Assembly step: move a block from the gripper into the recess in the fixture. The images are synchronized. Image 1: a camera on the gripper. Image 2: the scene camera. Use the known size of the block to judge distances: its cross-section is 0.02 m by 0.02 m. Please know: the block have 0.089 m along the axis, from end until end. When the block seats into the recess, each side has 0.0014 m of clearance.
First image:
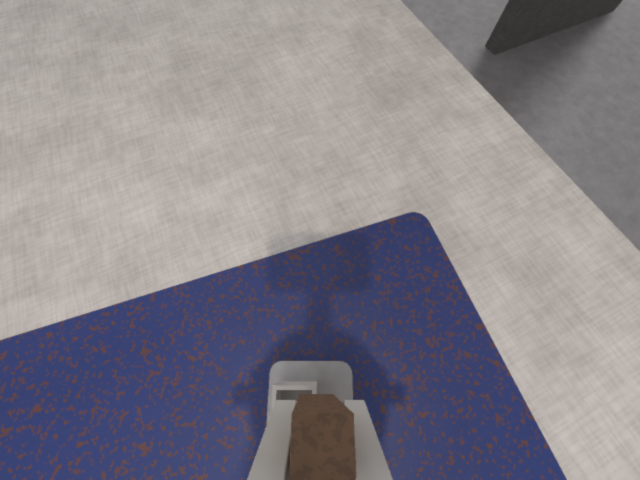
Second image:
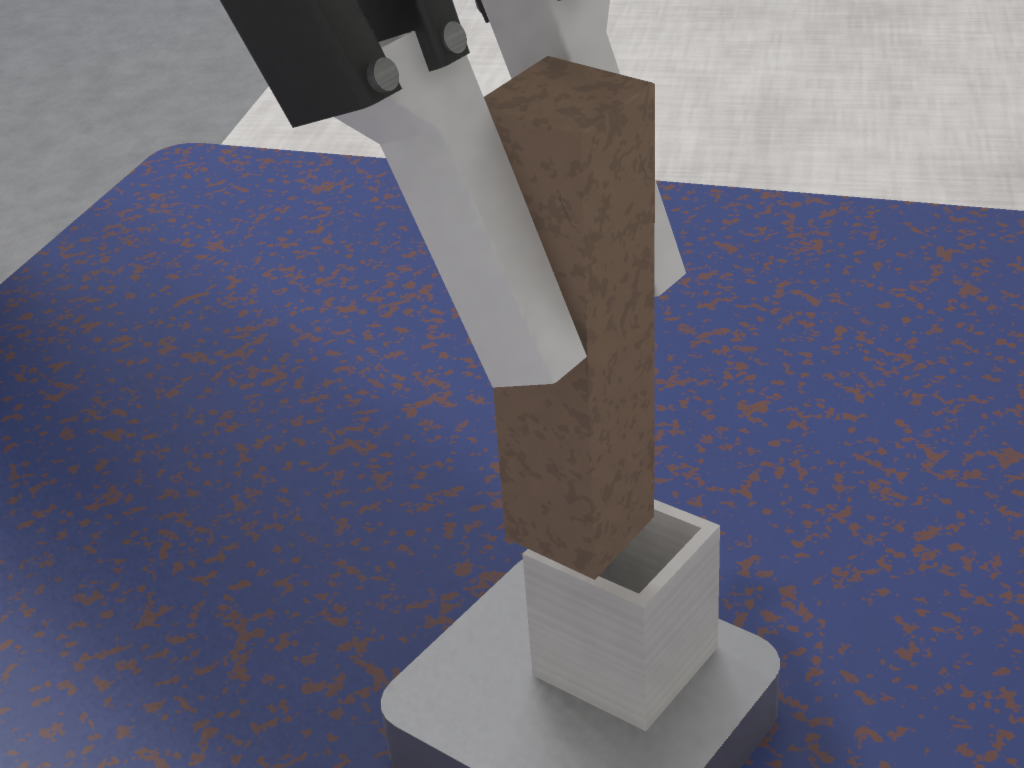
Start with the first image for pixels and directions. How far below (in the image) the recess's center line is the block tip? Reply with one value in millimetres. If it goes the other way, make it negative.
-0.4

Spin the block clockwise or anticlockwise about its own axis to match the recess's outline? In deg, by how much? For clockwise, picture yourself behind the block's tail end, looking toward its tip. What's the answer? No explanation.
Clockwise, 0.3°

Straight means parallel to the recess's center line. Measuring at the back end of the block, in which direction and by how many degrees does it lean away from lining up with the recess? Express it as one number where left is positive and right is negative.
-2.0°

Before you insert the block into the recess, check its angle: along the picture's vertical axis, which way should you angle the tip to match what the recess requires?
Up

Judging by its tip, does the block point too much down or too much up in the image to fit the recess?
down
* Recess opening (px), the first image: (293, 410)
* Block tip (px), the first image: (316, 413)
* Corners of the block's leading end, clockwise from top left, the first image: (299, 394), (333, 393), (333, 433), (298, 433)
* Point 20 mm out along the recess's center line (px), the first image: (290, 416)
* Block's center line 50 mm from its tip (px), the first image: (319, 428)
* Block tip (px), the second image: (580, 528)
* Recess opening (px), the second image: (621, 539)
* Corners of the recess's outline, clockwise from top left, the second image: (541, 551), (606, 489), (701, 528), (639, 593)
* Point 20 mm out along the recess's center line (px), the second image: (619, 459)
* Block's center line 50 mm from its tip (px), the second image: (571, 306)
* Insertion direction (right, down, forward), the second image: [0.07, 0.83, 0.56]
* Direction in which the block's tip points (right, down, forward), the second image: [0.06, 0.80, 0.60]
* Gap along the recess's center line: 13.2 mm
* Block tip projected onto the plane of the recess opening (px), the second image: (582, 581)
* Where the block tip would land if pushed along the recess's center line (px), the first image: (316, 409)
